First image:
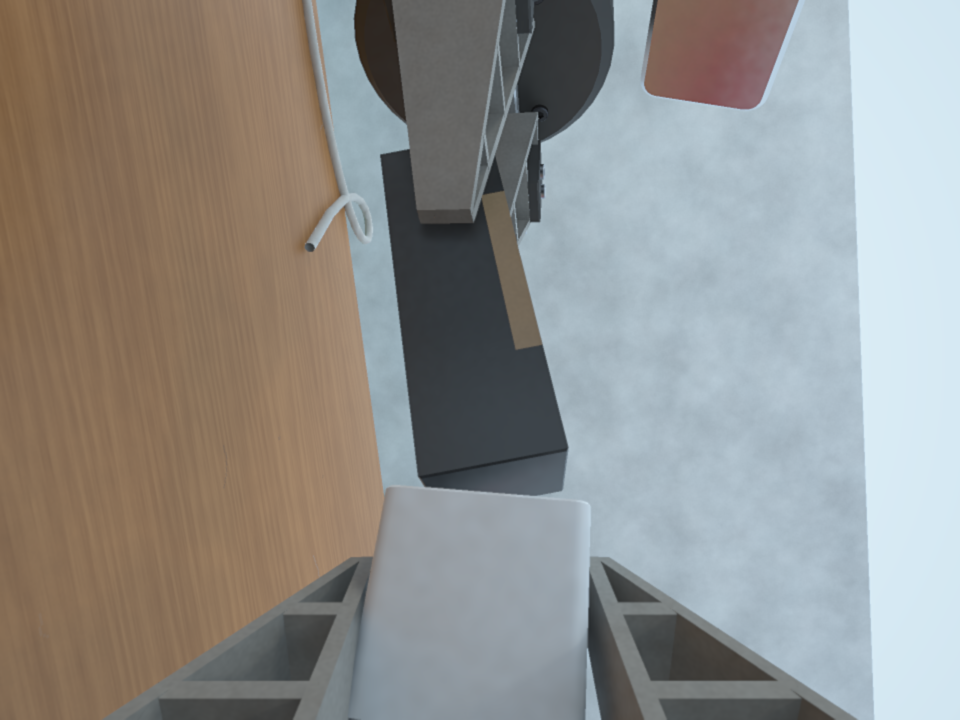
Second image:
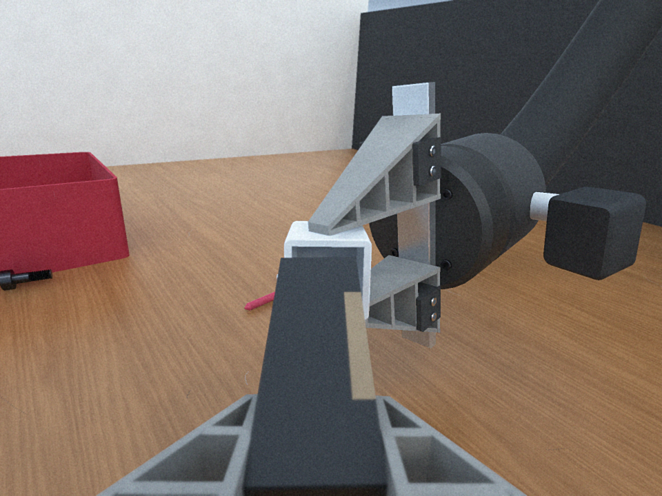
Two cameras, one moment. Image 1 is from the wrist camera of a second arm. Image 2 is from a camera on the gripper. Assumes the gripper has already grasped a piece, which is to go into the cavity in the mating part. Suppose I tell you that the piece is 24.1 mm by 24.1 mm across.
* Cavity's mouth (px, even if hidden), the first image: [494, 515]
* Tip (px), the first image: [498, 485]
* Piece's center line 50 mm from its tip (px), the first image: [456, 260]
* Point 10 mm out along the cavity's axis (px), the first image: [499, 457]
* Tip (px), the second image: [319, 287]
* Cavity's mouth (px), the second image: [327, 281]
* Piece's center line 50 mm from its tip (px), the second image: [317, 415]
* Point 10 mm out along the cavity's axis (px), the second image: [327, 291]
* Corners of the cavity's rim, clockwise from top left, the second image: [291, 246], [364, 247], [361, 314], [292, 313]
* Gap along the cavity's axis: 5.9 mm
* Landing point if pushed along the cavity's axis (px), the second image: [319, 281]
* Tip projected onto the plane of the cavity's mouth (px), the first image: [495, 519]
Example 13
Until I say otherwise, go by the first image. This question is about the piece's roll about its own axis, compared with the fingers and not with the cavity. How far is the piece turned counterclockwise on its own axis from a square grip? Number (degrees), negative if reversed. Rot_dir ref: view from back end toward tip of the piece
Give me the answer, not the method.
2
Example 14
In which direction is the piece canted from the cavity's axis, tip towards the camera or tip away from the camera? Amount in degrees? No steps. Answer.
Towards, 1 degree
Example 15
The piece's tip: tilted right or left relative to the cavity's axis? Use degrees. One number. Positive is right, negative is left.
16
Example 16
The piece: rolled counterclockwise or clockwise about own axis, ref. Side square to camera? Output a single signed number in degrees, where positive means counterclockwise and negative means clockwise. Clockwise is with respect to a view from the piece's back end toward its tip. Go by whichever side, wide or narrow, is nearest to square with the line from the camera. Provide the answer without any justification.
-1
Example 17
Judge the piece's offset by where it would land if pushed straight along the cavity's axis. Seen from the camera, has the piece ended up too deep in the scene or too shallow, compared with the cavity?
Too deep
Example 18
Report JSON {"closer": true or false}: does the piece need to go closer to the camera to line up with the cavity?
{"closer": true}
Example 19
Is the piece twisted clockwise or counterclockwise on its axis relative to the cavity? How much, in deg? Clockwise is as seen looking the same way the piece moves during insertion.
Counterclockwise, 1 degree
